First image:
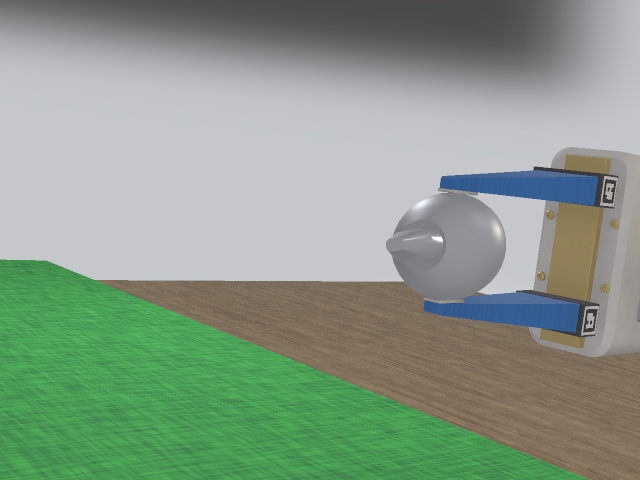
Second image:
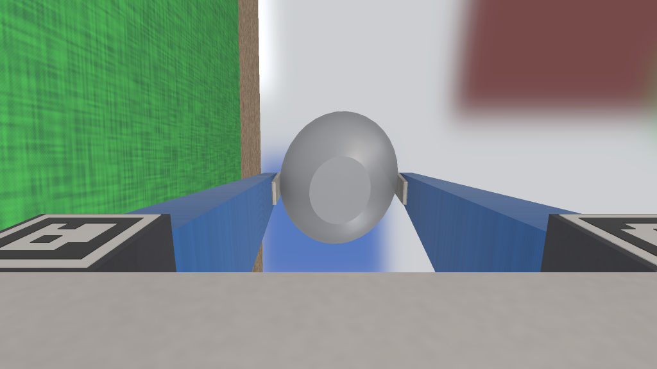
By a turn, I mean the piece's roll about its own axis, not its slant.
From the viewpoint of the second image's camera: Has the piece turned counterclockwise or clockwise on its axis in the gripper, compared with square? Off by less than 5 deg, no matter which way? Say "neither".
clockwise

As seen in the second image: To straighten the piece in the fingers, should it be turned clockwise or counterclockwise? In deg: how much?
counterclockwise, 15 deg

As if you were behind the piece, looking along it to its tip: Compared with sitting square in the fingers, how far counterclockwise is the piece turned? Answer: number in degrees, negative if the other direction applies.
-15

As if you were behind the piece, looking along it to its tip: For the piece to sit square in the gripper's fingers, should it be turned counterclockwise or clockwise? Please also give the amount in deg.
counterclockwise, 15 deg
